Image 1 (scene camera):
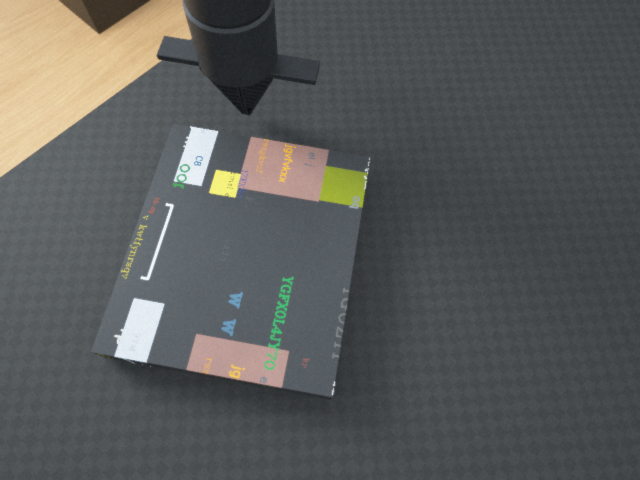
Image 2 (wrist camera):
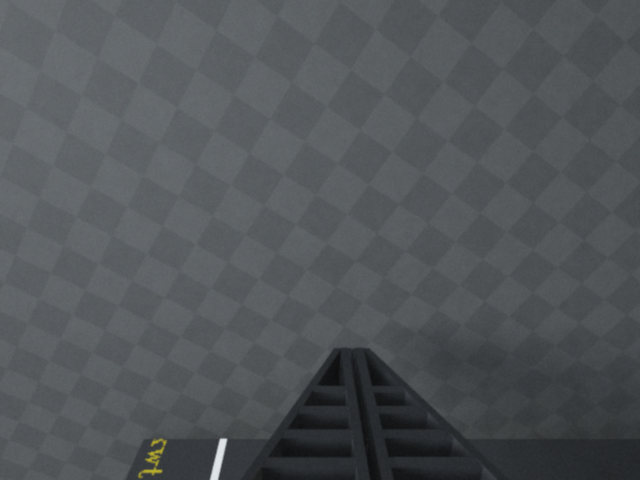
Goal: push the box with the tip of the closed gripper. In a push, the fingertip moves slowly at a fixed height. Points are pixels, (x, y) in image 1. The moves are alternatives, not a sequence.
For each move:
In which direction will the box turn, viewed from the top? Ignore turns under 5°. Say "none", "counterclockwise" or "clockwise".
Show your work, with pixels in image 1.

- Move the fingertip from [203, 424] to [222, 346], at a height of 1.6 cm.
Center of mass: [245, 251]
Looking along the push, its line passes 0.1 cm right of the center of mass.
That leaves almost no lever to turn it.
Answer: none

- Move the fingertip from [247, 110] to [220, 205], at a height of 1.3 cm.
Center of mass: [245, 251]
Looking along the push, its line passes 3.2 cm right of the center of mass.
Pushing on the right turns it counterclockwise.
Answer: counterclockwise

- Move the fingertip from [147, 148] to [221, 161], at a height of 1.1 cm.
Center of mass: [245, 251]
Looking along the push, its line passes 8.3 cm left of the center of mass.
Pushing on the left turns it clockwise.
Answer: clockwise

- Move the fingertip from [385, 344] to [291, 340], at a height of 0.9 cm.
Center of mass: [245, 251]
Looking along the push, its line passes 7.2 cm left of the center of mass.
Pushing on the left turns it clockwise.
Answer: clockwise

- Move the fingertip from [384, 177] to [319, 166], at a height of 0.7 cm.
Center of mass: [245, 251]
Looking along the push, its line passes 9.8 cm right of the center of mass.
Pushing on the right turns it counterclockwise.
Answer: counterclockwise

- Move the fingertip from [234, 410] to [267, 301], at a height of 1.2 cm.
Center of mass: [245, 251]
Looking along the push, its line passes 3.0 cm right of the center of mass.
Pushing on the right turns it counterclockwise.
Answer: counterclockwise
